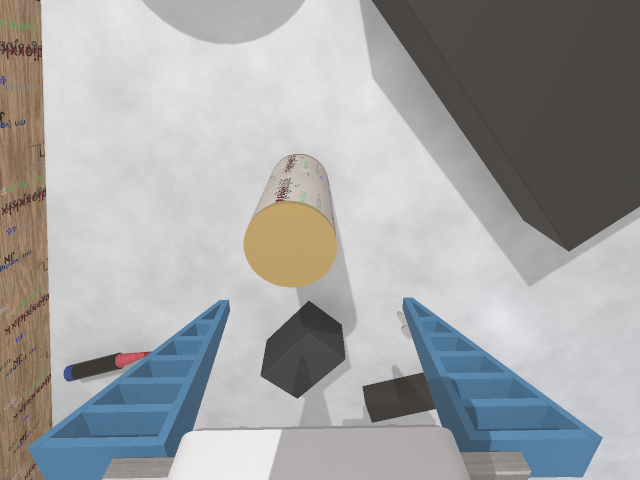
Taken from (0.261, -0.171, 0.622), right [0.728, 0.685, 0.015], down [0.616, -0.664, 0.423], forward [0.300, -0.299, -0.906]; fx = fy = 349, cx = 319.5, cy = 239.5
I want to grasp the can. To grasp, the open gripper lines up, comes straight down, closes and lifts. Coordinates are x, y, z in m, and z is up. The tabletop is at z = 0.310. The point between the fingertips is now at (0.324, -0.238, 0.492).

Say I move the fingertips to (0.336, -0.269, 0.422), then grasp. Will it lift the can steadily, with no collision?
No

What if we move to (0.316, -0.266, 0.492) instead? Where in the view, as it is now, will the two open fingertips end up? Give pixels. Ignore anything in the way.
(177, 331) and (345, 328)

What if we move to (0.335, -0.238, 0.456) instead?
(259, 278) and (401, 276)

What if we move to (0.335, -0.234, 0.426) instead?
(270, 247) and (395, 246)

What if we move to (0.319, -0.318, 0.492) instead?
(126, 393) and (278, 391)

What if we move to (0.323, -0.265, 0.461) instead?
(211, 300) and (352, 298)

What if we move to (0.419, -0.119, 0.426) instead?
(501, 208) and (630, 207)

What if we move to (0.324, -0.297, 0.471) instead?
(172, 348) and (313, 346)

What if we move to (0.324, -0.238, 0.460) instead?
(242, 269) and (389, 268)
